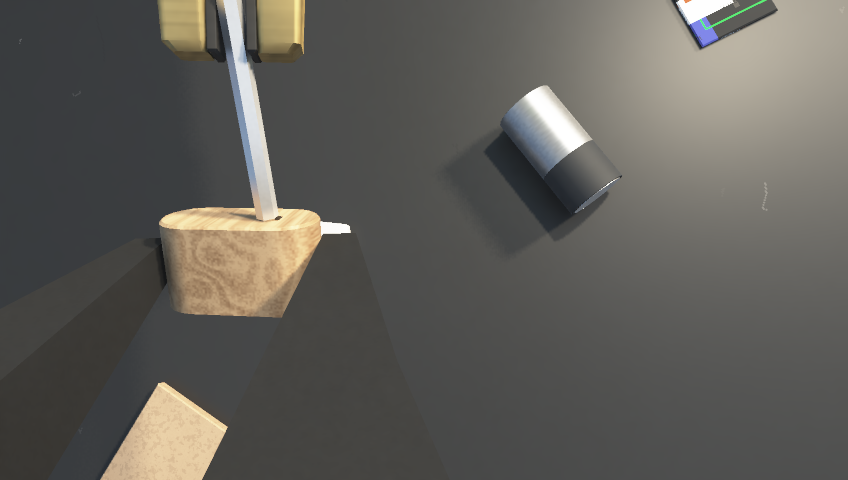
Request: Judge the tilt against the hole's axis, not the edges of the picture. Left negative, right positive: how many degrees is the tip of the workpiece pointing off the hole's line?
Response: 5°

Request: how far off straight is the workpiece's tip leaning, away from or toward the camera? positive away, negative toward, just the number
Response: +3°

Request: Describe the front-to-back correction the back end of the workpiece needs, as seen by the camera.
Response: Leaning away from the camera

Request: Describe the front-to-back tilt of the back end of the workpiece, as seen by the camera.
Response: Leaning toward the camera
